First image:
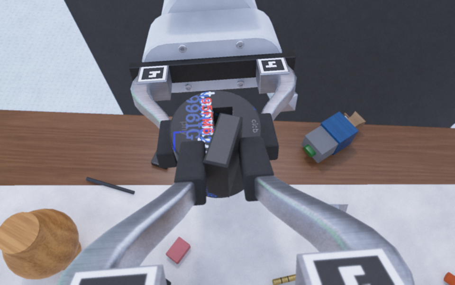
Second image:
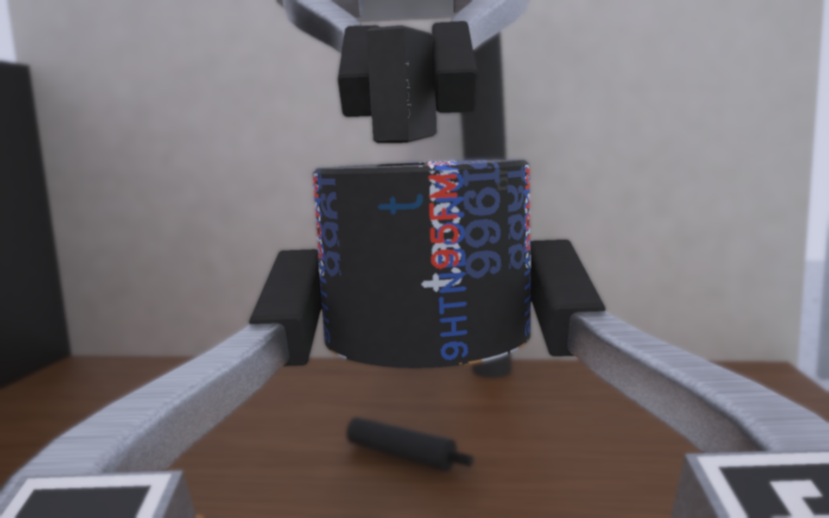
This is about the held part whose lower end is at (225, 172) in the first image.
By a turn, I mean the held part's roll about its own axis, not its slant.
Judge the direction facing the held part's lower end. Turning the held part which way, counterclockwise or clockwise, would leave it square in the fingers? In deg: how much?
clockwise, 18.5°

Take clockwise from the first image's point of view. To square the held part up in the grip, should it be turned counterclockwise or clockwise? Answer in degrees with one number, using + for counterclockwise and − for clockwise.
+18.5

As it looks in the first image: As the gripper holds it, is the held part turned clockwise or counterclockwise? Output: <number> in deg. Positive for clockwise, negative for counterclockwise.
+18.5

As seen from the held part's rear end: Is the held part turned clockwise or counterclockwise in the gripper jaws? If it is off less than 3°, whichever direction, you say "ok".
clockwise
